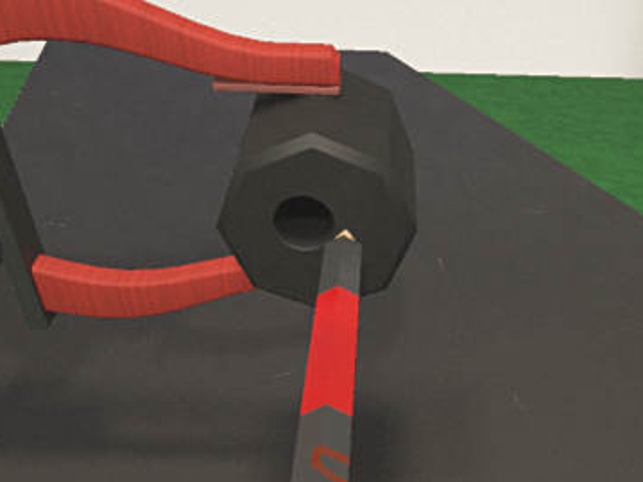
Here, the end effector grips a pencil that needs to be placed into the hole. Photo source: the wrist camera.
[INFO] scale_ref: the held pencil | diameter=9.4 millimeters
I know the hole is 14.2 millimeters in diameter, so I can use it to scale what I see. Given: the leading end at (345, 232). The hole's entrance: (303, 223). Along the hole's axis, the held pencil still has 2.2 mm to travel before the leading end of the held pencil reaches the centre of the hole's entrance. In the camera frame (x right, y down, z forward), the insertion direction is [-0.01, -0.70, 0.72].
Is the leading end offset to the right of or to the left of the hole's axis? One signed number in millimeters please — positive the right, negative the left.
10.2
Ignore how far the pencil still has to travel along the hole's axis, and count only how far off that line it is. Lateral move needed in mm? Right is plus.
-10.2 mm
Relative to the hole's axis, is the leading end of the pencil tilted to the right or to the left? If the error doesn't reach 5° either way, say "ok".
ok
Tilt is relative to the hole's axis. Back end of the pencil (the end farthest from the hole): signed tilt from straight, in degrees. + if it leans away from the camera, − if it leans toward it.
-7°
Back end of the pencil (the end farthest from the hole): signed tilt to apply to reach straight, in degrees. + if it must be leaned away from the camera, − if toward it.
7°
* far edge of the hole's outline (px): (301, 248)
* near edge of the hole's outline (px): (306, 197)
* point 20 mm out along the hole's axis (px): (296, 271)
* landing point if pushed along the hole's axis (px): (346, 227)
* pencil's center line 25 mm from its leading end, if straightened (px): (341, 294)
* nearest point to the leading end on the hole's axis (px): (303, 228)
